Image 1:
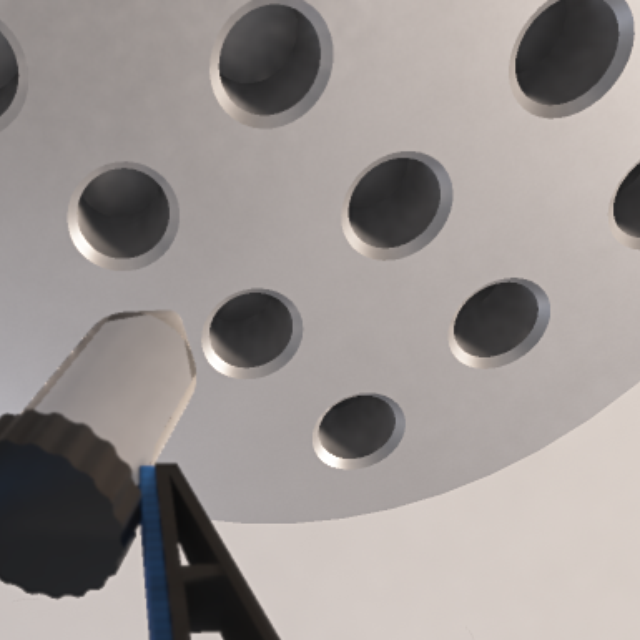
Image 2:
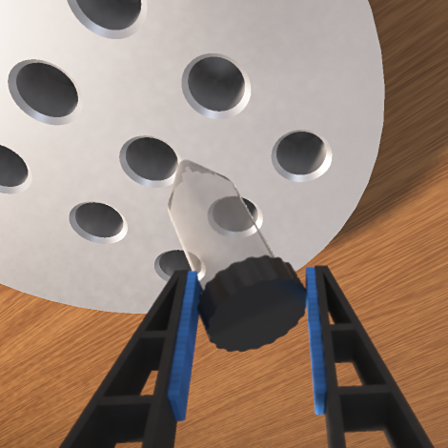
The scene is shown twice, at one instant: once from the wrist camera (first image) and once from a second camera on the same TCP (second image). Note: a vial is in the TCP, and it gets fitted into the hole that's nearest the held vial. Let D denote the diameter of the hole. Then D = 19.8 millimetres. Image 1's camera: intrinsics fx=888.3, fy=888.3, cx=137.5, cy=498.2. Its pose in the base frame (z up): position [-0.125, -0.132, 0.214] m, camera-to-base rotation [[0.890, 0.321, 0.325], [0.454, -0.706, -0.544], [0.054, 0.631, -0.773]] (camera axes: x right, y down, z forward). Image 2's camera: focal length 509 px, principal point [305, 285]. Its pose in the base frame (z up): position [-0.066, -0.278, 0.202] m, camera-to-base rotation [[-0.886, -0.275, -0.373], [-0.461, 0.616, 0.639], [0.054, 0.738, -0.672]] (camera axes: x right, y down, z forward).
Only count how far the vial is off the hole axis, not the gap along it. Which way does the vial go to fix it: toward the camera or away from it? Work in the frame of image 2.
Toward the camera, 1.7 mm.
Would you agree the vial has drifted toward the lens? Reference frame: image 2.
No
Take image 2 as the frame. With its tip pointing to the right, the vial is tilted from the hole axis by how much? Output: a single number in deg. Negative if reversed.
-21
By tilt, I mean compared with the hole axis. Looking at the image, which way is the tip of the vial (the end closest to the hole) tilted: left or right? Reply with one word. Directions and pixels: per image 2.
left
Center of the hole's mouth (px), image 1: [123, 218]
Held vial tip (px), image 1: [169, 322]
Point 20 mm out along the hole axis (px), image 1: [128, 258]
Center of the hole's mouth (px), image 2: [216, 87]
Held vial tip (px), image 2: [185, 166]
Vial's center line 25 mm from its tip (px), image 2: [212, 221]
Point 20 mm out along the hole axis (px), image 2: [212, 117]
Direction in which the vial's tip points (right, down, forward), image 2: [-0.41, -0.70, 0.58]
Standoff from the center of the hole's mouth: 46.7 mm
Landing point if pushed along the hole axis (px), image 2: [199, 88]
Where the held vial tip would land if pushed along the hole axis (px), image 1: [151, 217]
